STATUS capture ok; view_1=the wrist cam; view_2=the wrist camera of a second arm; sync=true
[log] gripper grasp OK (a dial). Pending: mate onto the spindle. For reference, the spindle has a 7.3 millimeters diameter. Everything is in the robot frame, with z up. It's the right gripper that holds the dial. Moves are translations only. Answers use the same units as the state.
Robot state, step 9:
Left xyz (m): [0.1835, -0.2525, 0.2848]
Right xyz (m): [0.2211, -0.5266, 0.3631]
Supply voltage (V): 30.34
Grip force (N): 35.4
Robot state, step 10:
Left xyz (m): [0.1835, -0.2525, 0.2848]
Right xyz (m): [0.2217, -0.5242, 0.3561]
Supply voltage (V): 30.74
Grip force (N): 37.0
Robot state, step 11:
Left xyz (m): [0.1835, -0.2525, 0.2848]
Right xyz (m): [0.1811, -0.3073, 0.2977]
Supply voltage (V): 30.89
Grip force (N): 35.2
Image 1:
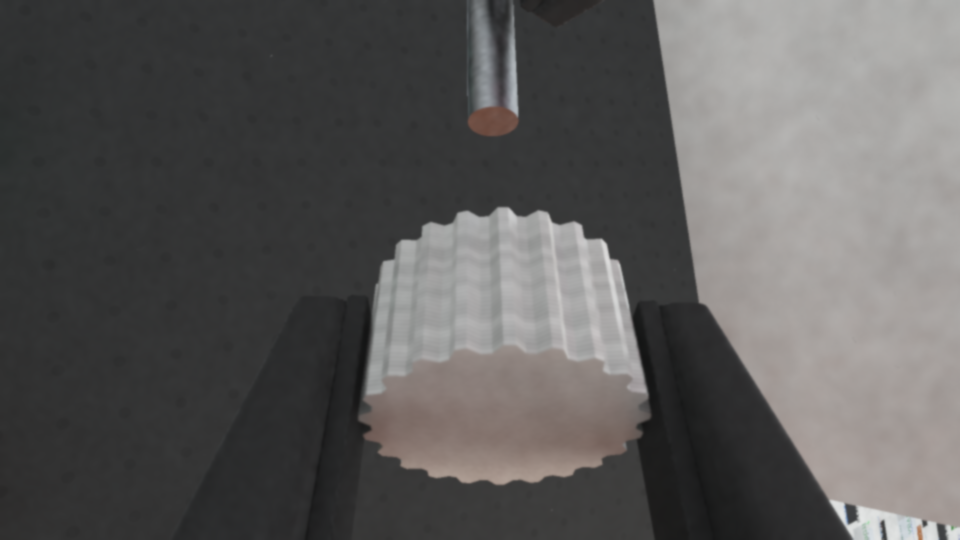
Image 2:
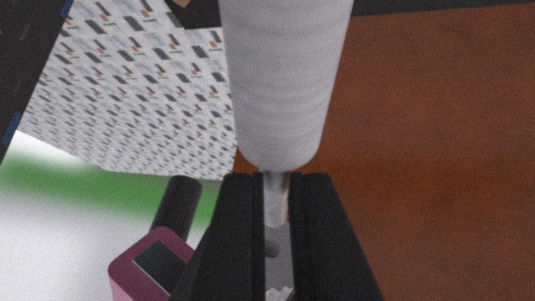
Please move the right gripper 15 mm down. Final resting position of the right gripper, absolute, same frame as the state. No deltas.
[0.1811, -0.3073, 0.2827]
